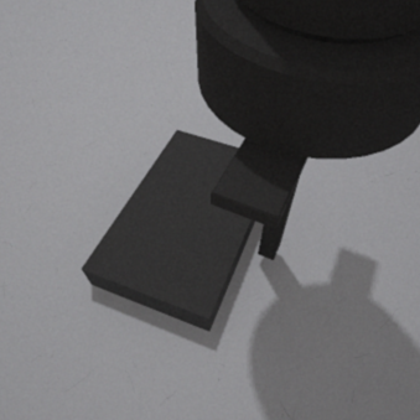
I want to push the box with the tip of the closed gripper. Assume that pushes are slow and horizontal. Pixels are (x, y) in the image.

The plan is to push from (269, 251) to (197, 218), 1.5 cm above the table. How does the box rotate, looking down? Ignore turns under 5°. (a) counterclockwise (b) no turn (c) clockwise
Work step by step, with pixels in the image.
In the image, it goes mostly left.
The center of mass is at (191, 217). Projected to the push's height, it's at (190, 213).
The push's line passes through the center of mass.
Pushing left, through the center of mass, slides it with almost no turn.
Answer: b
